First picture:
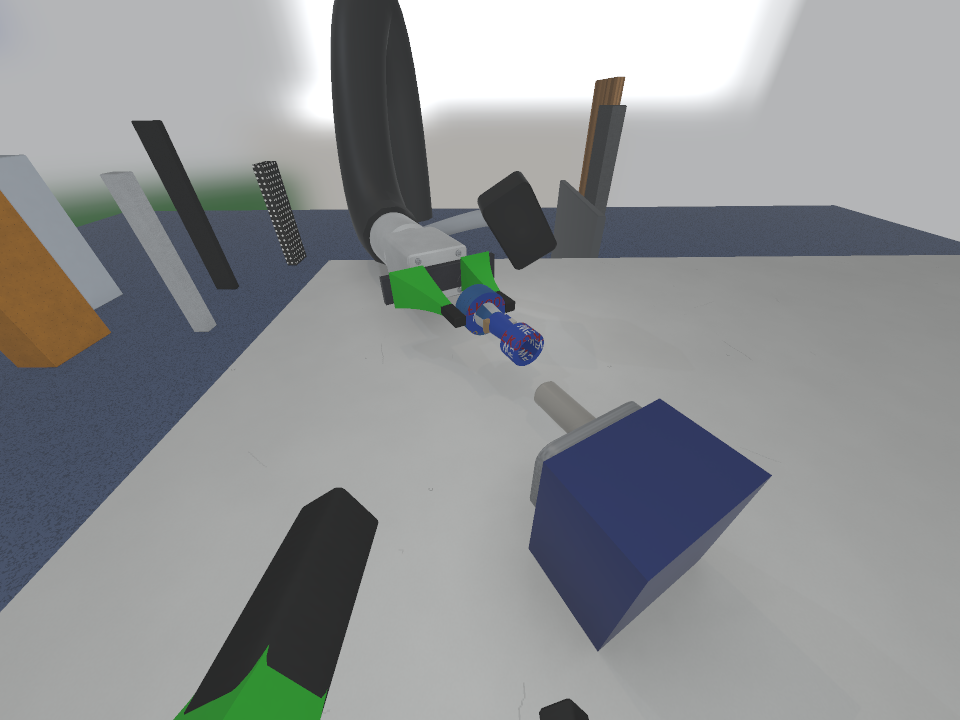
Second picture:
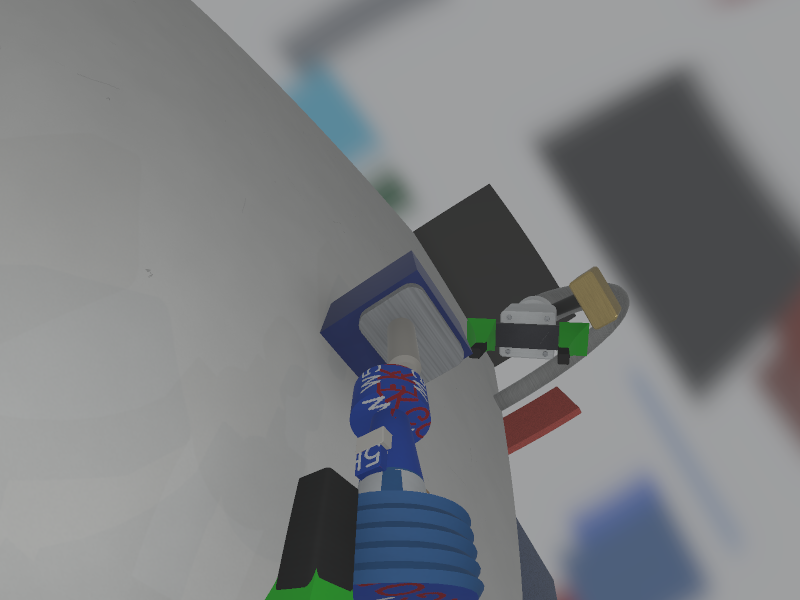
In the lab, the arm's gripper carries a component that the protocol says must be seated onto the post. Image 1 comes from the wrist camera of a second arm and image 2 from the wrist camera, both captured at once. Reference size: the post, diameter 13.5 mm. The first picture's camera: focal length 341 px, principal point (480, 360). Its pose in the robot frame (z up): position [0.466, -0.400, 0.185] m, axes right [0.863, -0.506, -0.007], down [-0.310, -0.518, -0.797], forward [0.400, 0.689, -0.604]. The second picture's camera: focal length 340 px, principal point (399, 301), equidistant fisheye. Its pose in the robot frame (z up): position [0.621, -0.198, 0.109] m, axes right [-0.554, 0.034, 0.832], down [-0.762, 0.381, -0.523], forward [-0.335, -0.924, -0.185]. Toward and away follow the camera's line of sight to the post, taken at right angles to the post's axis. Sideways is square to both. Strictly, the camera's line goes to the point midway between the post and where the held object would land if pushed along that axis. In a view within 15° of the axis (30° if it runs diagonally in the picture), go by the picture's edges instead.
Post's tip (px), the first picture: (542, 390)
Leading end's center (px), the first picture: (528, 350)
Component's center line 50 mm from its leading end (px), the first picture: (483, 312)
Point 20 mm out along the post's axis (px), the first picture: (518, 368)
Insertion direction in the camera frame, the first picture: [0.51, 0.52, -0.69]
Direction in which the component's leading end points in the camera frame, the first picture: [0.50, 0.52, -0.69]
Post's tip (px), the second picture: (404, 372)
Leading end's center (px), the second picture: (389, 393)
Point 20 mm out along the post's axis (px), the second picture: (407, 405)
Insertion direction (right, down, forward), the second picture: [-0.03, -0.38, 0.92]
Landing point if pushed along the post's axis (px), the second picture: (389, 346)
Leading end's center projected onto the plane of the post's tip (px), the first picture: (563, 378)
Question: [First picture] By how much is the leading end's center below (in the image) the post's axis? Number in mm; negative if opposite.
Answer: -11.2
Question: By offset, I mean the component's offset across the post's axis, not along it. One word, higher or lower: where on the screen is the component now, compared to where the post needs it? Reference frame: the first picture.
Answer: higher
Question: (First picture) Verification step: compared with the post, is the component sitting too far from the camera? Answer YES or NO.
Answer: YES
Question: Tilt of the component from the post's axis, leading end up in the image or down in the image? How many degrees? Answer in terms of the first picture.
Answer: 0 deg
